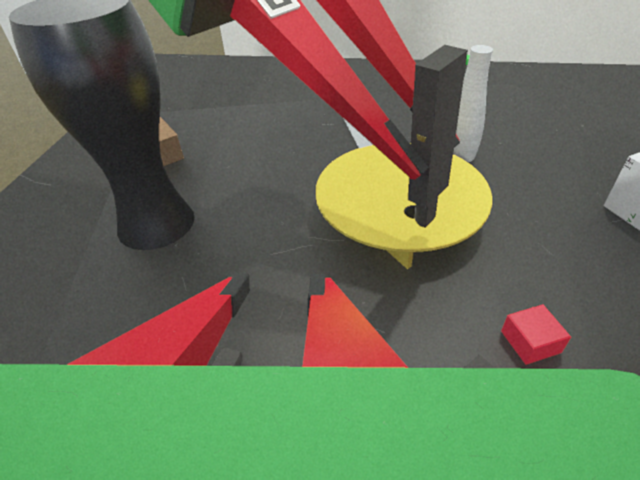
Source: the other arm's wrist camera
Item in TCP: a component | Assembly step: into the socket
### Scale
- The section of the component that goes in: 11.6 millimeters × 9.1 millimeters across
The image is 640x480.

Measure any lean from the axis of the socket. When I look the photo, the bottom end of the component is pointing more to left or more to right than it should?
right
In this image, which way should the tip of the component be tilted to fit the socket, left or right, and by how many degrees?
Left, 2.5 degrees
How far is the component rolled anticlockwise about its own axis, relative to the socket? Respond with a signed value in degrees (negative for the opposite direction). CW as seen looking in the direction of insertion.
+14.5
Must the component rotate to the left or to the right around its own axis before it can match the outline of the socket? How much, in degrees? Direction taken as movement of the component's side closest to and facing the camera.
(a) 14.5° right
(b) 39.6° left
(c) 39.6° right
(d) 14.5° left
d
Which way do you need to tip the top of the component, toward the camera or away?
away
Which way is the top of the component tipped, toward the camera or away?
toward
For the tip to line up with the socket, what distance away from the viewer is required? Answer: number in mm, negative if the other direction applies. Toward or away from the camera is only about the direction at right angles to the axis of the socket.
+19
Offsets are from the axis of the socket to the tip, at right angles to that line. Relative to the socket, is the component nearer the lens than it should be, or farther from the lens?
Nearer
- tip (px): (425, 221)
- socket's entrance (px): (415, 211)
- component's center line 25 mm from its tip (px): (429, 184)
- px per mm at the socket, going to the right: 1.8
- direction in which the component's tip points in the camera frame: [0.10, 0.70, 0.71]
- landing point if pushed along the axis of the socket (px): (423, 235)
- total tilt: 3.7°
